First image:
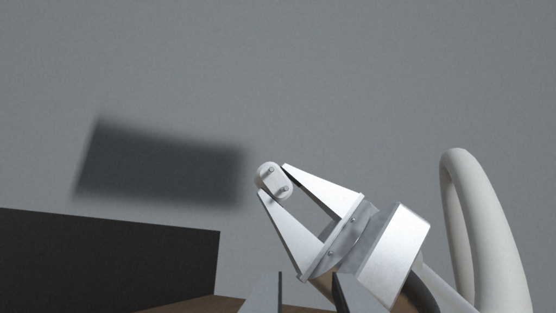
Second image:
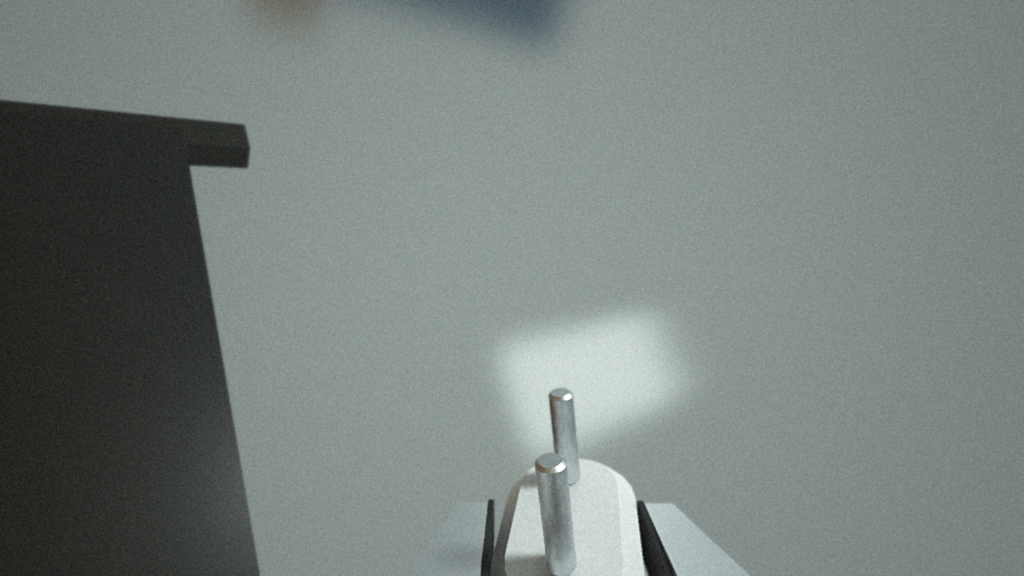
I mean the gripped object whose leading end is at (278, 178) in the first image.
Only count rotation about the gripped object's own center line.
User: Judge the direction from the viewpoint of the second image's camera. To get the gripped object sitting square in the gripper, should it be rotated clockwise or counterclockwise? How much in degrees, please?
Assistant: 9 degrees counterclockwise
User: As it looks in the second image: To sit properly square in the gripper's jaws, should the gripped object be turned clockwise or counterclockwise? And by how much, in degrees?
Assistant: 9 degrees counterclockwise
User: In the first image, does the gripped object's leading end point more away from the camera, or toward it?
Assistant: toward
